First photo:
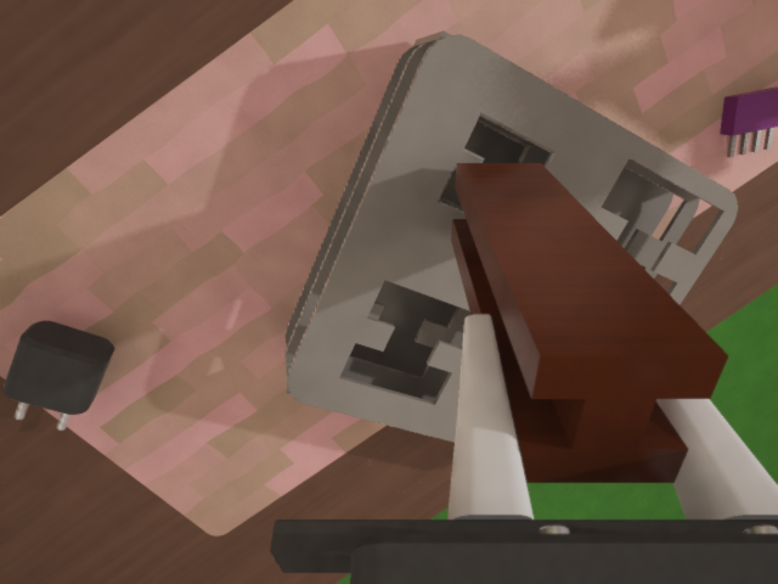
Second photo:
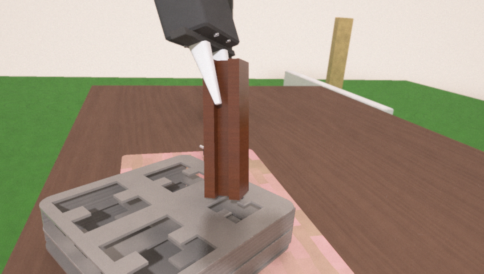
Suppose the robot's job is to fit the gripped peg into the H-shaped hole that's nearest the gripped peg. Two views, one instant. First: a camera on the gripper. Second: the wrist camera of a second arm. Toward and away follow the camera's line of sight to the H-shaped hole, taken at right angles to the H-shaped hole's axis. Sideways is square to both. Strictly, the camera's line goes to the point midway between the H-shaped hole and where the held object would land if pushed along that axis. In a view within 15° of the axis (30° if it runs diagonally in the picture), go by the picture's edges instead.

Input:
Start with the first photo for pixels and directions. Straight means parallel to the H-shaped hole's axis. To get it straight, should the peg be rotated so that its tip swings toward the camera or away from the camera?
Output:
Toward the camera

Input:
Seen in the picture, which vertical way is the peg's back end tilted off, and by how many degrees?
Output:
Down, 12°

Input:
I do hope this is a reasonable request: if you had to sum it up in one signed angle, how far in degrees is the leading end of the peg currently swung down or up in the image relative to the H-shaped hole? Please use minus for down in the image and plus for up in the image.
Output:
+12°

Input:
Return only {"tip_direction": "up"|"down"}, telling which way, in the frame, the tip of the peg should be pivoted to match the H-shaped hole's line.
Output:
{"tip_direction": "down"}

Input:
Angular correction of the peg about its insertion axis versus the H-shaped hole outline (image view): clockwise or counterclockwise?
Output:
clockwise

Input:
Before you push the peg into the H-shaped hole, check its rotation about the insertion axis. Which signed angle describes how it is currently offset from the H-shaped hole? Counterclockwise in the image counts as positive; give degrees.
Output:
+26°

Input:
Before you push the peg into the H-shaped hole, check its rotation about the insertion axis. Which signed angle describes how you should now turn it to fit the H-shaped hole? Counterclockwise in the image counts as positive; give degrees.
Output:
-26°

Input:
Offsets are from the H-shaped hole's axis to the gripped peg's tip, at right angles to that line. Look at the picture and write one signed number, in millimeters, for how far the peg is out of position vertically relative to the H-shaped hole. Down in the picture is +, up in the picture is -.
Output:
+10.1 mm
